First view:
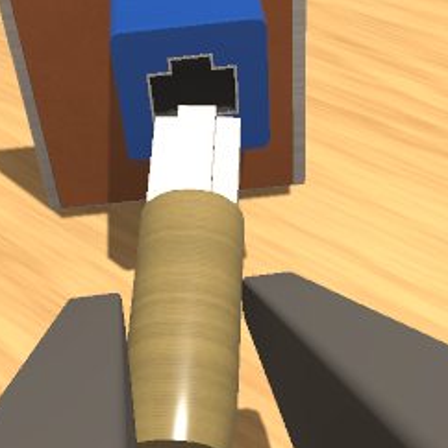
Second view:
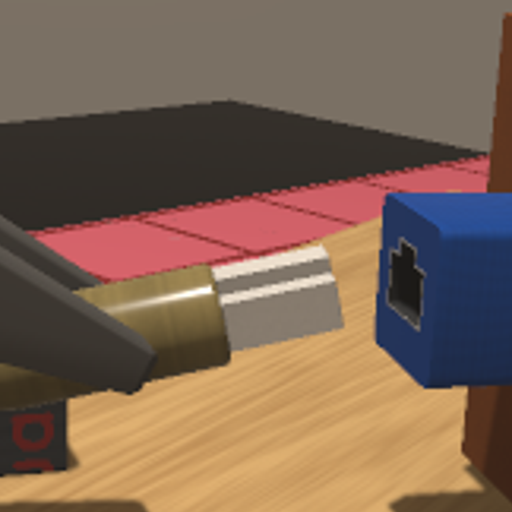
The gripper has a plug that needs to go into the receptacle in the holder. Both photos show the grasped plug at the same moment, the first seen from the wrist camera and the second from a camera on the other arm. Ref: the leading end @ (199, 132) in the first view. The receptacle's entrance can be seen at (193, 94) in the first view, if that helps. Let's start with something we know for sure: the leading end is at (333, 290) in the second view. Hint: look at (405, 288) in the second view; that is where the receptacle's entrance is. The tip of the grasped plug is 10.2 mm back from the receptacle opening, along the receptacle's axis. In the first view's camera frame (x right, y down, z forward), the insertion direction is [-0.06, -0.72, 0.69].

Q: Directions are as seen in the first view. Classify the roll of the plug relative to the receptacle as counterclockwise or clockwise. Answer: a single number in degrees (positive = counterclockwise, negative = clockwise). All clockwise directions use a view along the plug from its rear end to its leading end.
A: -2.1
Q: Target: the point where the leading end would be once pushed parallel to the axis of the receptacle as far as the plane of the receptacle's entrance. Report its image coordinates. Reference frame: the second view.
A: (405, 288)
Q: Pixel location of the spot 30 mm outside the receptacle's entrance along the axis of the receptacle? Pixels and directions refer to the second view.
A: (183, 294)
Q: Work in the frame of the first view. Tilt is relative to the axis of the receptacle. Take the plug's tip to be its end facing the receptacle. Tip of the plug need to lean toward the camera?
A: No
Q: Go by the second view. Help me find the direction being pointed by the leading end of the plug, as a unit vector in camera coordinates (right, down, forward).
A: [0.97, -0.21, 0.09]
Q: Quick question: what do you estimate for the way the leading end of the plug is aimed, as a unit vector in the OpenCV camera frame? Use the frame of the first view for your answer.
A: [0.06, -0.87, 0.49]
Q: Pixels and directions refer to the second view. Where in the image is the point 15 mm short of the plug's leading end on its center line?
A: (220, 313)
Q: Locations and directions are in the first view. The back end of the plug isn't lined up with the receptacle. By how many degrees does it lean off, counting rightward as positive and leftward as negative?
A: -7.9°
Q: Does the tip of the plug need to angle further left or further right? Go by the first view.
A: Further left
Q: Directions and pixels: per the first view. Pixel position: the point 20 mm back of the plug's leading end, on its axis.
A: (190, 249)
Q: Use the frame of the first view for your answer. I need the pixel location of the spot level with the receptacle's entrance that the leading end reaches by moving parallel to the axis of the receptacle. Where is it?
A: (194, 93)
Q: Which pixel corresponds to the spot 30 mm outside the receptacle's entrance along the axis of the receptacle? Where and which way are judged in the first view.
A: (207, 223)
